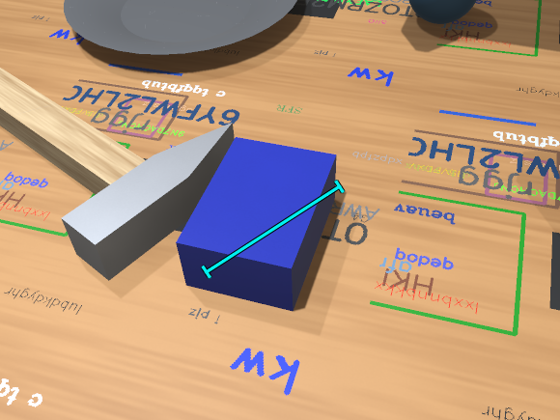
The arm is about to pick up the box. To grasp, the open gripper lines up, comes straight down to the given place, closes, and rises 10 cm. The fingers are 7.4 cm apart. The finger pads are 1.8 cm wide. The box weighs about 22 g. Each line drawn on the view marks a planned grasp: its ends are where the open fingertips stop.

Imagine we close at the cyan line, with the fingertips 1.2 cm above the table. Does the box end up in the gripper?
No.
